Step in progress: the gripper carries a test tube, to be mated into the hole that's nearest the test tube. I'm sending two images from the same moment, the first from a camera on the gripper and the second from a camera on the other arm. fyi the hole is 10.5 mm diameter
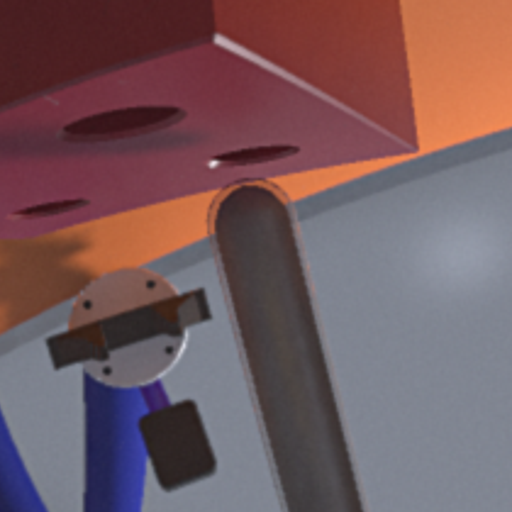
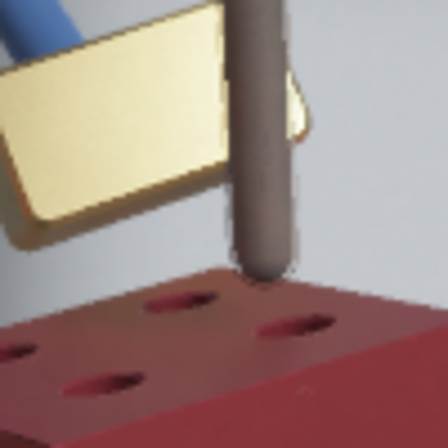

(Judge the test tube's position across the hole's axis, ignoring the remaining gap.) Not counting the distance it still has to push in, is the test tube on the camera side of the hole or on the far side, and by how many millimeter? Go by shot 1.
On the camera side, 9 mm.
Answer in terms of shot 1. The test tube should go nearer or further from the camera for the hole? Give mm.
Further, 9 mm.
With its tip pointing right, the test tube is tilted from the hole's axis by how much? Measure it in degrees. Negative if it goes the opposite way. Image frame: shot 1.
-6
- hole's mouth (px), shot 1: (252, 156)
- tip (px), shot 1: (241, 180)
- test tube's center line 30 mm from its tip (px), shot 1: (306, 436)
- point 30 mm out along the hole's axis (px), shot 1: (285, 396)
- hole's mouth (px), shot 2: (293, 326)
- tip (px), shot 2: (265, 287)
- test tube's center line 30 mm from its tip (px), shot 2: (255, 69)
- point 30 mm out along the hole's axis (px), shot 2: (261, 107)
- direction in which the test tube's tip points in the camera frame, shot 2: [0.05, 0.96, 0.26]
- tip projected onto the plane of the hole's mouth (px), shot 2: (269, 315)
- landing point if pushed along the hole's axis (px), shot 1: (236, 145)
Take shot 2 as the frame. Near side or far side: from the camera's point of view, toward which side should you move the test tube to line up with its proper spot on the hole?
Near side
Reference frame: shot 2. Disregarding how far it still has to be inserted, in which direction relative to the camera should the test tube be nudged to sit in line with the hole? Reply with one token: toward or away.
toward
